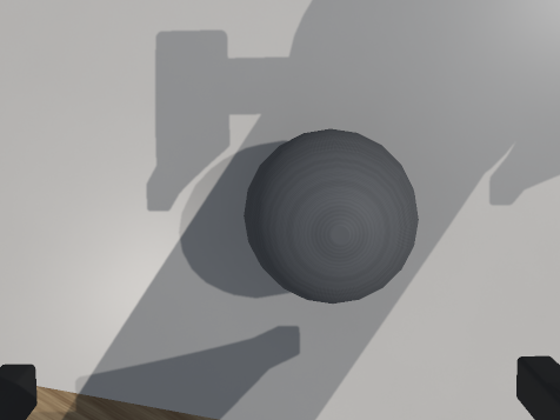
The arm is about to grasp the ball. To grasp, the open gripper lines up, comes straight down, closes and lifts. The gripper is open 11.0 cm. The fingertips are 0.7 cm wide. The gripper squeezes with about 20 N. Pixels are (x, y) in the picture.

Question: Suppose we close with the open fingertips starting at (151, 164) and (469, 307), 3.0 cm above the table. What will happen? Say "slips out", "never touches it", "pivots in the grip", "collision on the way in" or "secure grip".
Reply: secure grip
